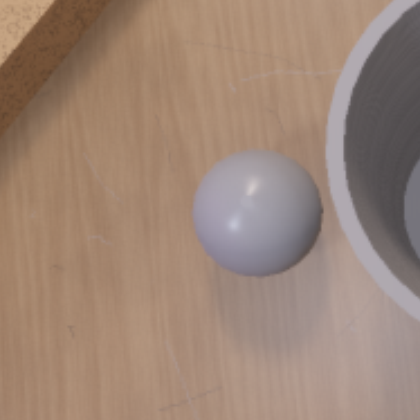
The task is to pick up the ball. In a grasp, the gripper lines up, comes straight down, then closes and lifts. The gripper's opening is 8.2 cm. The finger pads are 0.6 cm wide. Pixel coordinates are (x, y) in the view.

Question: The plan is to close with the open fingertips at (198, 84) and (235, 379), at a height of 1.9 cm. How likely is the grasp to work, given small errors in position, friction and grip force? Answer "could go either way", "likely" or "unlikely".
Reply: could go either way
